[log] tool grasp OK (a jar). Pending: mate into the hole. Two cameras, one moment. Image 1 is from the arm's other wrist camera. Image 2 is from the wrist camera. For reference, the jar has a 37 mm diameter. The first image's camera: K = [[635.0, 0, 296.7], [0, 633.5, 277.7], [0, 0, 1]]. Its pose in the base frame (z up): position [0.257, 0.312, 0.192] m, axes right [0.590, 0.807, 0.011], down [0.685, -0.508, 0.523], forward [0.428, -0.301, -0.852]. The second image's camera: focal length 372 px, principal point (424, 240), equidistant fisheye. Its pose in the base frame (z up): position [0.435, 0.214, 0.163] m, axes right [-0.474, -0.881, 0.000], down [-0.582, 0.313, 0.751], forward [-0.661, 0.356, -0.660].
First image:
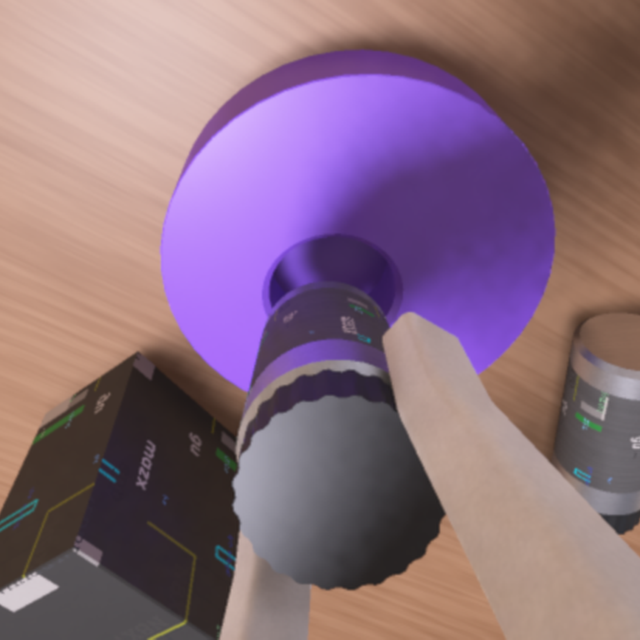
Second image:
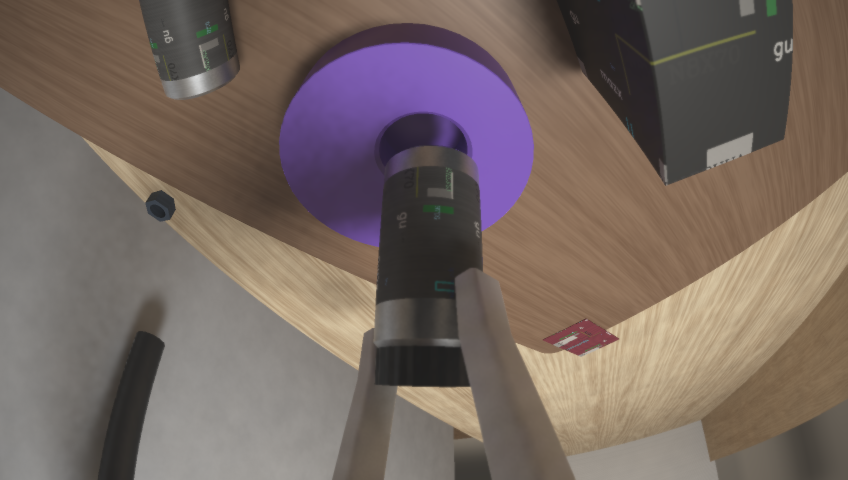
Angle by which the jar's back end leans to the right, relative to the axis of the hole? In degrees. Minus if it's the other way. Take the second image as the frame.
-1

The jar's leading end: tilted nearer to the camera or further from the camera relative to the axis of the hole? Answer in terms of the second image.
Nearer

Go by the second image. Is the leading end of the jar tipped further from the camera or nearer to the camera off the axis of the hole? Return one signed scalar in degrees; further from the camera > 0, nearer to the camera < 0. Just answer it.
-20

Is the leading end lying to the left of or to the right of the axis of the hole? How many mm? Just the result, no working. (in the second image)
Right, 3 mm

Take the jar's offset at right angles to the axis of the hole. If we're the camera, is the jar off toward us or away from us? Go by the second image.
toward us
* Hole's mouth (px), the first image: (332, 296)
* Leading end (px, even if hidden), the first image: (326, 341)
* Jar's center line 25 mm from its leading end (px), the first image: (328, 372)
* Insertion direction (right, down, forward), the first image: [-0.01, -0.52, 0.85]
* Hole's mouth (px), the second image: (423, 154)
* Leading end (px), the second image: (431, 169)
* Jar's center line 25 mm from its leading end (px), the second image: (430, 226)
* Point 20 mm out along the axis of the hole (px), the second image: (423, 183)
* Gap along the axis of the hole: 17 mm
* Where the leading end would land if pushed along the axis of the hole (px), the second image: (431, 145)
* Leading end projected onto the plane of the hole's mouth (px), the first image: (323, 309)
